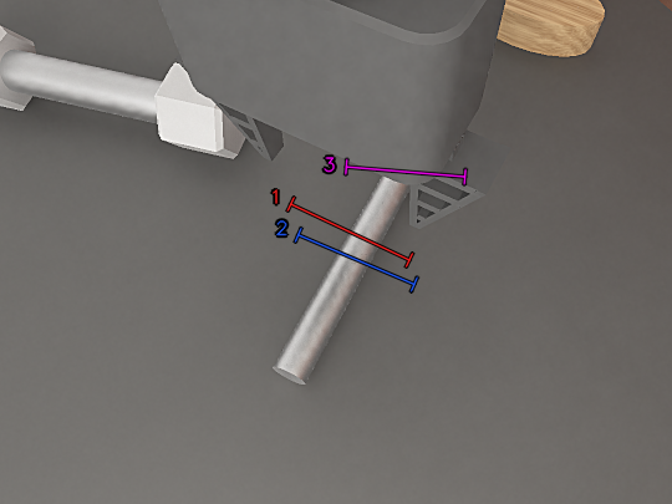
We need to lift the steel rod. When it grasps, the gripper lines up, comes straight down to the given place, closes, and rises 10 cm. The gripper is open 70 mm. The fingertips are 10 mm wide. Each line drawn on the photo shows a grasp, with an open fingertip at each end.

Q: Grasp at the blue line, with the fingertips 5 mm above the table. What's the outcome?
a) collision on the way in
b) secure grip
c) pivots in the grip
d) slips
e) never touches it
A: b
